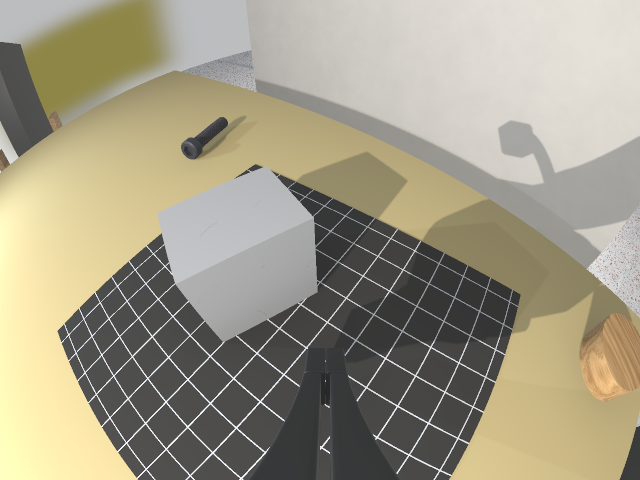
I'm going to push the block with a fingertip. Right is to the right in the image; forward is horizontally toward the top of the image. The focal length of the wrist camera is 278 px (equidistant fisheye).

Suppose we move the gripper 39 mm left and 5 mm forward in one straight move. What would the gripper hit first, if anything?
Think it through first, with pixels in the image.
Path of the gripper's tip: (325, 364) to (250, 352)
Height above the table: 15 mm to 15 mm
Nothing is in the way.
Answer: Nothing
